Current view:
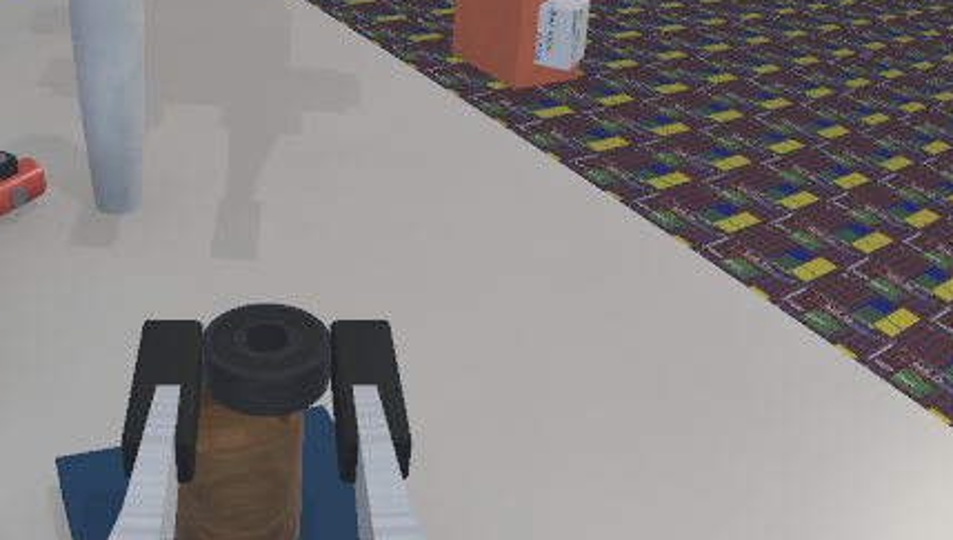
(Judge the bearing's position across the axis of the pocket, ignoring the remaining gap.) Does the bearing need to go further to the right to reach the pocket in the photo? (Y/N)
N

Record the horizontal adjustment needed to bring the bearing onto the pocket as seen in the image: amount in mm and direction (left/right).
6 mm left

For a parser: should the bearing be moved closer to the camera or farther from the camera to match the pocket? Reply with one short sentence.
It should be moved farther from the camera.
